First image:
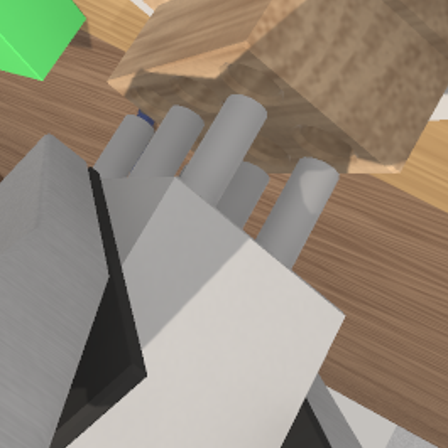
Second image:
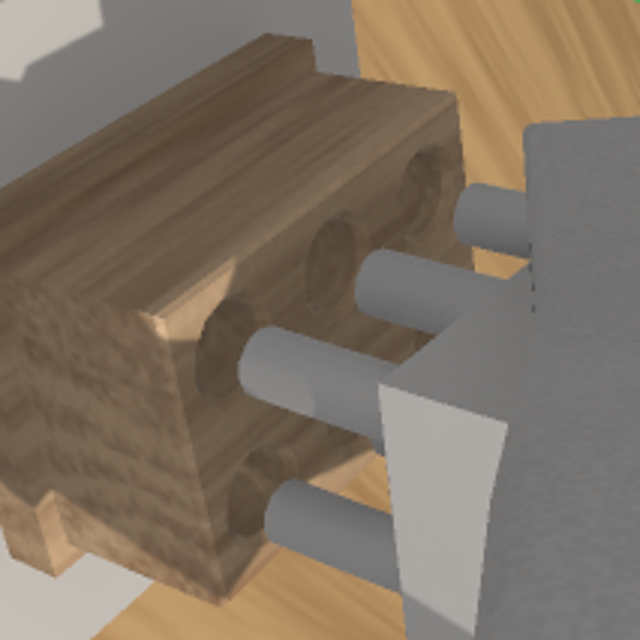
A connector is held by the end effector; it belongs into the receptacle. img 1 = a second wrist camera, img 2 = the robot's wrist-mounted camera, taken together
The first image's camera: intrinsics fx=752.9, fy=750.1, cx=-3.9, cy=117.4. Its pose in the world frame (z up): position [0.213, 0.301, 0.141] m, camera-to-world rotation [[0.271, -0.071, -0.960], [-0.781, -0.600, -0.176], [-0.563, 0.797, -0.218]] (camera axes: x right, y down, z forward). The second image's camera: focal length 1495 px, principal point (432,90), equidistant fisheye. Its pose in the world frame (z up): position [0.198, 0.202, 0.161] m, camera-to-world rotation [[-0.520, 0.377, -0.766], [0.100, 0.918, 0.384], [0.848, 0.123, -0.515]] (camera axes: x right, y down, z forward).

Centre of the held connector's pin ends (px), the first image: (220,144)
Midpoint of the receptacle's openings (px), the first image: (229,122)
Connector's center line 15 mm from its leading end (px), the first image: (164,240)
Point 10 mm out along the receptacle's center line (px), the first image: (191,183)
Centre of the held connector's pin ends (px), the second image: (383,355)
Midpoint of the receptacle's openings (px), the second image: (349,338)
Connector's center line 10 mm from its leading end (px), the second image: (502,391)
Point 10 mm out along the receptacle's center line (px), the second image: (467,368)
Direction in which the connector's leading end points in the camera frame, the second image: [-0.82, -0.15, 0.56]
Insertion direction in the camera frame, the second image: [-0.85, -0.12, 0.52]
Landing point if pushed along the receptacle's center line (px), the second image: (340,344)
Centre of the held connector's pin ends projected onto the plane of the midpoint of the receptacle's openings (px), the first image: (234,121)
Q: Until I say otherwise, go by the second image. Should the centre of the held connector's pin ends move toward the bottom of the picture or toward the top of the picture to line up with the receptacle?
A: Up
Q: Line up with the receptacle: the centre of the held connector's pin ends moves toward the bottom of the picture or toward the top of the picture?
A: Up
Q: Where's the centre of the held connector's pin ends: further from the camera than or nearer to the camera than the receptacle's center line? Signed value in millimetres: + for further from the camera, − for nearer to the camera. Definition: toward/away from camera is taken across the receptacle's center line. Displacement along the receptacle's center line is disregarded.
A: -1
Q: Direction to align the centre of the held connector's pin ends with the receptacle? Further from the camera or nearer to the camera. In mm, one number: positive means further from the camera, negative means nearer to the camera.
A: +1
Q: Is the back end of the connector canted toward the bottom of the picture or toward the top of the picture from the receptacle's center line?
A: Down
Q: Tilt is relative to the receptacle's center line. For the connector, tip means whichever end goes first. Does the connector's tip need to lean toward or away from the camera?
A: It needs to lean toward the camera.
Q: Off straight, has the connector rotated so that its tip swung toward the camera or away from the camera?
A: Away from the camera
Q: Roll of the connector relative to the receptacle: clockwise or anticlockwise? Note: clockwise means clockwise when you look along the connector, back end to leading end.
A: Clockwise
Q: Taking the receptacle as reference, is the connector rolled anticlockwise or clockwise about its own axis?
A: Clockwise
